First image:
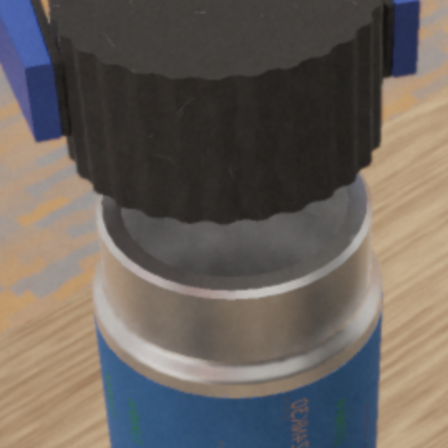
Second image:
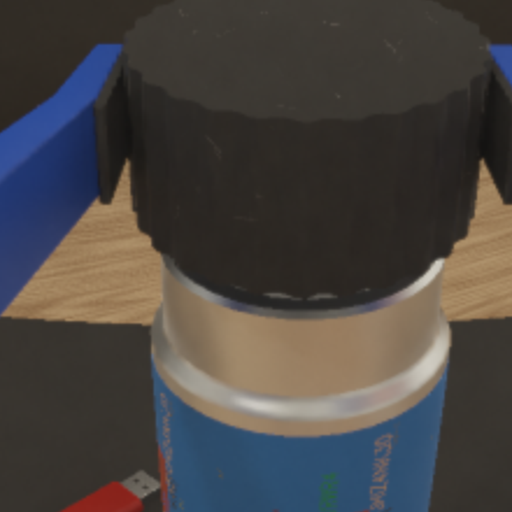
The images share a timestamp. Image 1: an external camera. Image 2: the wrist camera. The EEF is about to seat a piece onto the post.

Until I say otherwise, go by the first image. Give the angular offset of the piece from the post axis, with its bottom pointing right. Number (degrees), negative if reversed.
1
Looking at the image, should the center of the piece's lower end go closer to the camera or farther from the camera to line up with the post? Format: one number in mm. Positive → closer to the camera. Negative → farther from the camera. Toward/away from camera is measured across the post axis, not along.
6.2
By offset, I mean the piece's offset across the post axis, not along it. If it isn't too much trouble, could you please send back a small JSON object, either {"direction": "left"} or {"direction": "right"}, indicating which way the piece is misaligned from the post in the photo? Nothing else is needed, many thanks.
{"direction": "left"}
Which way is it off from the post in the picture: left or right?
Left
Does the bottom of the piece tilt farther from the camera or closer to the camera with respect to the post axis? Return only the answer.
Closer
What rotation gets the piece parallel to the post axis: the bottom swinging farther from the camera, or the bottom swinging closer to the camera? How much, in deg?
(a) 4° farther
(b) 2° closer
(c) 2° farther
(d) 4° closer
a
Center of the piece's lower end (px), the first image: (225, 130)
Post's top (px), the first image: (234, 200)
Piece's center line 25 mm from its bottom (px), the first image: (217, 11)
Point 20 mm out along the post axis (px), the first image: (231, 114)
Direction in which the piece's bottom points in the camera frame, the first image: [0.02, 0.75, 0.67]
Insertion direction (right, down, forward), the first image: [0.00, 0.69, 0.72]
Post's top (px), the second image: (303, 235)
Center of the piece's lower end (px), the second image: (303, 194)
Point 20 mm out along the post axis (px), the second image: (305, 135)
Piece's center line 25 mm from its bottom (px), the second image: (306, 61)
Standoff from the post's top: 11.7 mm
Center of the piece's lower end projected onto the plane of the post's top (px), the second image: (302, 252)
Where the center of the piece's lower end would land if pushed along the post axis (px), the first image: (227, 179)
